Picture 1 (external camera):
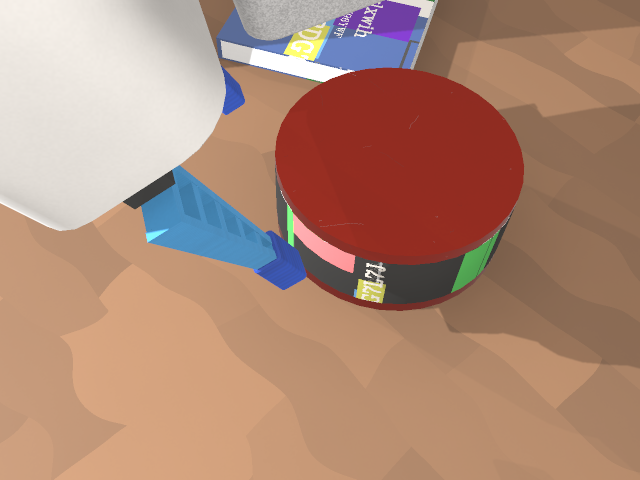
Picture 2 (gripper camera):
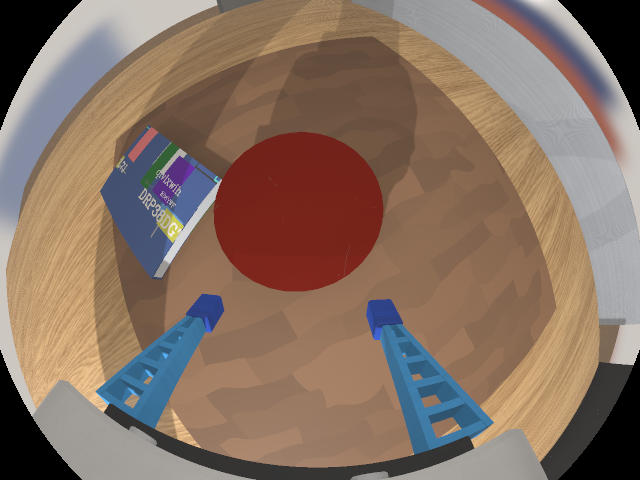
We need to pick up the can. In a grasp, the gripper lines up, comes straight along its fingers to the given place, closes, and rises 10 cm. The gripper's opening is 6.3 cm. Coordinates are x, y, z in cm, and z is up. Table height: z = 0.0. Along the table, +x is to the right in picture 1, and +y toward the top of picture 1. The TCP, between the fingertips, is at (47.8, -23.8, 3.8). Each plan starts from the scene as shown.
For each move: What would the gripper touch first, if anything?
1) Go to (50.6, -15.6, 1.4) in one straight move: The can
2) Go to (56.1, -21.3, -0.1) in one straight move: The can
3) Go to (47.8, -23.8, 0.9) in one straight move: Nothing
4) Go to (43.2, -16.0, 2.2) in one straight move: Nothing
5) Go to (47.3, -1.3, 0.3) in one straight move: The can
